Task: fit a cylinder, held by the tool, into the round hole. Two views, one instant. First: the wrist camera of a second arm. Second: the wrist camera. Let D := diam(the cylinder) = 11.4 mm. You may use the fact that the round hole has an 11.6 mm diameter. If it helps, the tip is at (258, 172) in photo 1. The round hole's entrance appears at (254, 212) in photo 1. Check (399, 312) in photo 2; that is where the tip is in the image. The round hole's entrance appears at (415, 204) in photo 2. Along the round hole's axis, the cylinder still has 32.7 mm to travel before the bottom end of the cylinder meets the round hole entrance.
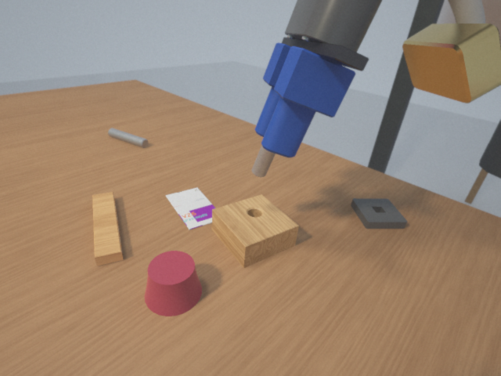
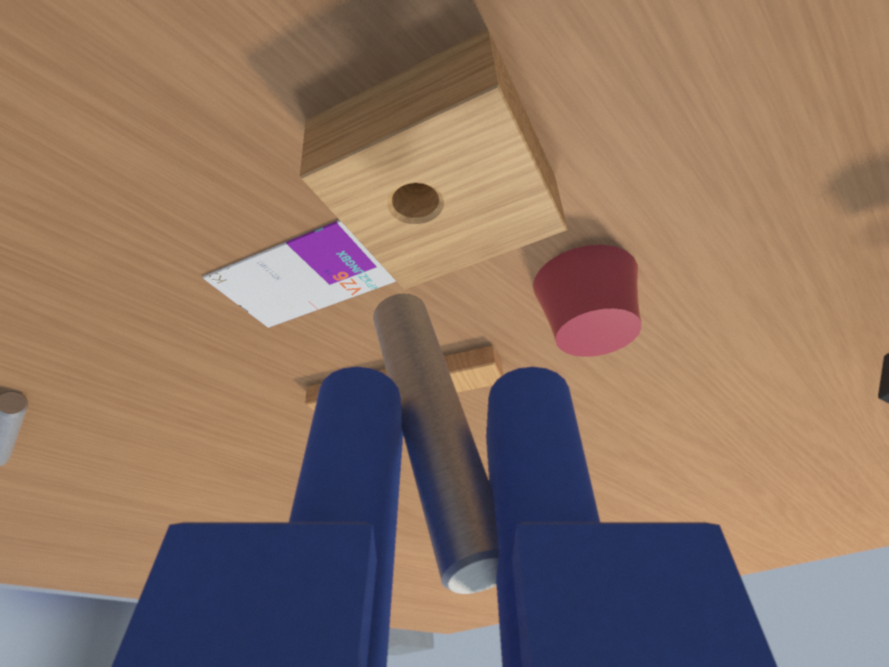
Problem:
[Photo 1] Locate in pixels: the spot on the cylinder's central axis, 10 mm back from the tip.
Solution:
(263, 162)

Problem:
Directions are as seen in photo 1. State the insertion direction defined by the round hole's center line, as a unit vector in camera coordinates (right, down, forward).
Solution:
[-0.07, 0.85, 0.52]

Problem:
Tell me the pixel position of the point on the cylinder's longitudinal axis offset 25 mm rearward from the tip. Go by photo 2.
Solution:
(426, 399)

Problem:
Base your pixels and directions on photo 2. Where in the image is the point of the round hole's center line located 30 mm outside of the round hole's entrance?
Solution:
(420, 302)

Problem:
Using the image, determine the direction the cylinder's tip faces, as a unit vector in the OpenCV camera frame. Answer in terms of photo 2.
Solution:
[-0.25, -0.66, 0.71]

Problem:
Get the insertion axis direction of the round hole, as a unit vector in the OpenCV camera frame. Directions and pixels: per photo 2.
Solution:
[-0.06, -0.83, 0.56]

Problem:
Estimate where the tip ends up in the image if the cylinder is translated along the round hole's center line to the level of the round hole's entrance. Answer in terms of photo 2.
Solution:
(396, 202)

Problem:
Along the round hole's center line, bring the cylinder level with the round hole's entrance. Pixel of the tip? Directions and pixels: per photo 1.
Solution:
(255, 208)

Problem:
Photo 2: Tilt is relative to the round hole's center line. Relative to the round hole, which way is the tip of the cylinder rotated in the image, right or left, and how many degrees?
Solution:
Left, 11 degrees

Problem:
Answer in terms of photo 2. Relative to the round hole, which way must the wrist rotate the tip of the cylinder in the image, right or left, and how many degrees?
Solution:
Right, 11 degrees

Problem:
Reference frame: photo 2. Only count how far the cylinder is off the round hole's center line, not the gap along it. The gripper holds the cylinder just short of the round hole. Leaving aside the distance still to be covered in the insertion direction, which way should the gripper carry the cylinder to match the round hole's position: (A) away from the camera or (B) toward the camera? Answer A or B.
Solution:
A

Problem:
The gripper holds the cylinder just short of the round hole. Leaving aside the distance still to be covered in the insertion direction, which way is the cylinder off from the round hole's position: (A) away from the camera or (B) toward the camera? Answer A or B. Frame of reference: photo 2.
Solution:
B

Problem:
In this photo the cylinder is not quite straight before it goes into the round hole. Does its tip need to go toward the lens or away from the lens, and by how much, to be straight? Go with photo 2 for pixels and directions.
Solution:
Toward the lens, 13°

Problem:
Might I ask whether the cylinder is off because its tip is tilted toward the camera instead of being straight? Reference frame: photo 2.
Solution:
No

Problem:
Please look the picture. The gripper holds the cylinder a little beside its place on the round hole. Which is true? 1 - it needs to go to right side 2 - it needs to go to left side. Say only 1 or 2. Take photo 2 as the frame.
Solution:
1
